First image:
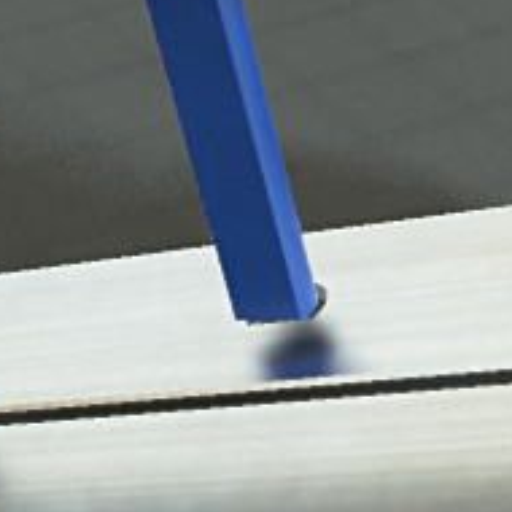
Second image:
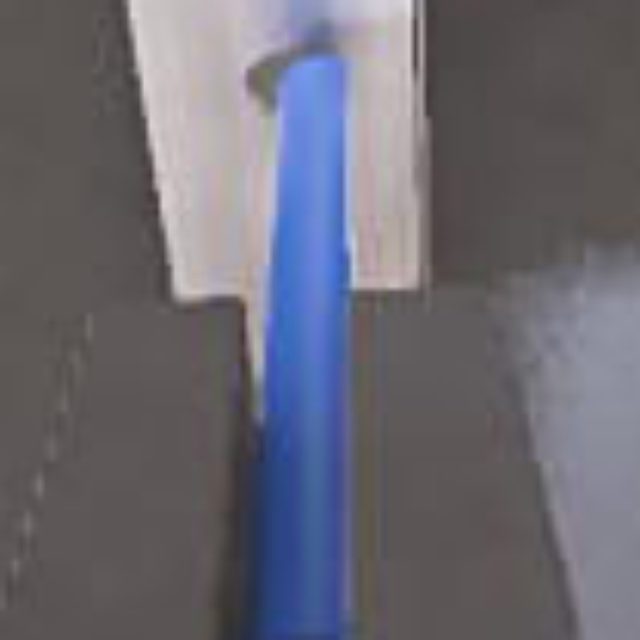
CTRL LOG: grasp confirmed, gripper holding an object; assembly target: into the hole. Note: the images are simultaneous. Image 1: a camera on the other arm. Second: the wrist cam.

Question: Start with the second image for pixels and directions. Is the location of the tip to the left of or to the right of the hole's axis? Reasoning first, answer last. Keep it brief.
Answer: Tip at [323, 92], hole at [287, 87]
Gap along the axis ≈ 2.0 mm
Pushed straight in, it lands at [323, 77]
Its miss has a component of 35.8 px to the right
Scale that way ≈ 12.12 px/mm
Offset = 35.8 / 12.12 = 3.0 mm
So: right
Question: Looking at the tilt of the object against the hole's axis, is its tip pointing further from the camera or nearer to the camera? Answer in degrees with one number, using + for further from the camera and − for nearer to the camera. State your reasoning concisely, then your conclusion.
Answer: If it were straight, the object would be seen about 39° from end-on
It's seen about 32° from end-on
Its back end leans 39 - 32 = 7° nearer to the camera, so its tip points further from the camera
So: 7
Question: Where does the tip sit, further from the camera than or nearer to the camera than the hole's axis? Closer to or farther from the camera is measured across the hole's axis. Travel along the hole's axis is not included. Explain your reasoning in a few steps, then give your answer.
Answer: The second image: tip at [323, 92], hole at [287, 87]
The first image: tip at [276, 307], hole at [286, 307]
Let g be the gap along the axis, d the offset away from the second image's camera, and s the offset to the right in the second image
s ≈ 3.0 mm
In the second image it looks 0.5 mm out along the axis: 0.62 g + 0.78 d - 0.01 s = 0.5
In the first image it looks -0.8 mm across the axis (right is positive): -0.84 d - 0.54 s = -0.8
Solving: g = 2.1 mm, d = -1.0 mm
So: nearer
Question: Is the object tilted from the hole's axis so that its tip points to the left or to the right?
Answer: right
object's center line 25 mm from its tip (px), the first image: [204, 38]
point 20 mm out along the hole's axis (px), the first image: [204, 106]
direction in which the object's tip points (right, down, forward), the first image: [0.24, 0.91, 0.34]
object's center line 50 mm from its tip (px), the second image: [317, 580]
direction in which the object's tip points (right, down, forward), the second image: [-0.03, -0.52, 0.85]
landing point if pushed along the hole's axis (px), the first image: [284, 327]
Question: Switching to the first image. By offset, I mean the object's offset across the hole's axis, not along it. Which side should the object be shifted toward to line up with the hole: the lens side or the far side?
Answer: the far side
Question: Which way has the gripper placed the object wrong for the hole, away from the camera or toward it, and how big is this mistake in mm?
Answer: Toward the camera, 3.0 mm.
